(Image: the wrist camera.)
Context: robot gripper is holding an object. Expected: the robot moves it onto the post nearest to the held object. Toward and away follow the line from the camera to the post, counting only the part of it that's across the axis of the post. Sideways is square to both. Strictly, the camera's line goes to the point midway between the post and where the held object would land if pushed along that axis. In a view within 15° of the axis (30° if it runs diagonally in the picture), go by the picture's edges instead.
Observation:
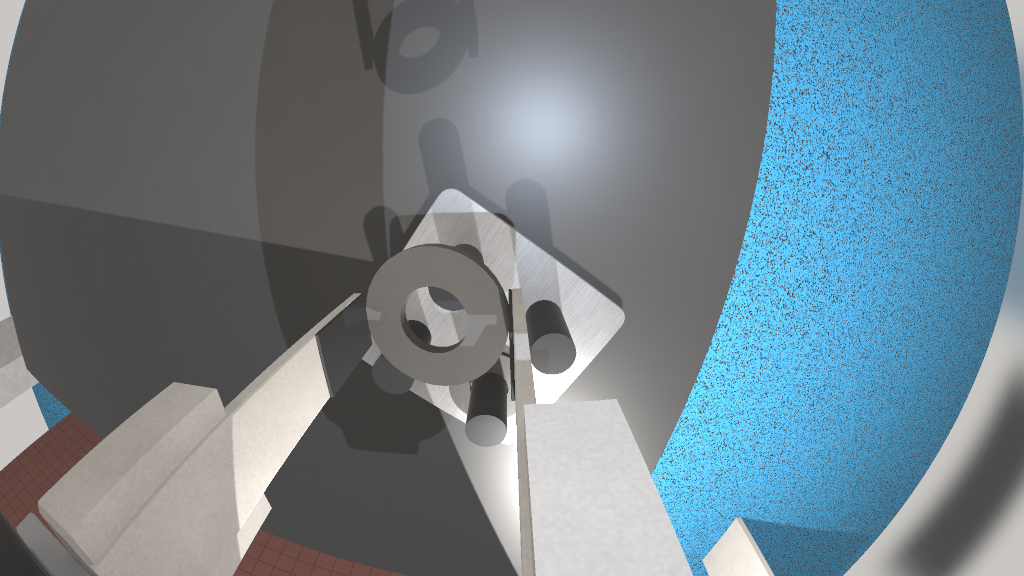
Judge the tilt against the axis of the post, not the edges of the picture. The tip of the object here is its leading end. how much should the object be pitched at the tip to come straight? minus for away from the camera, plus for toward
-3°

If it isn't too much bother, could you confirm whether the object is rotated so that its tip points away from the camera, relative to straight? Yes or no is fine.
No

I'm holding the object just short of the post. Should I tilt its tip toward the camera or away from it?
Away from the camera.

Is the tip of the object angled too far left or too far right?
Too far right

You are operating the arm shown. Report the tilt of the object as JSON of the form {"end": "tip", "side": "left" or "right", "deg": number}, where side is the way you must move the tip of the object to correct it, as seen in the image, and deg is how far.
{"end": "tip", "side": "left", "deg": 6}

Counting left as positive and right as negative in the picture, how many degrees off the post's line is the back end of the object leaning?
6°

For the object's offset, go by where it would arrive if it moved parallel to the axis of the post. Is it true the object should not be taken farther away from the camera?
No
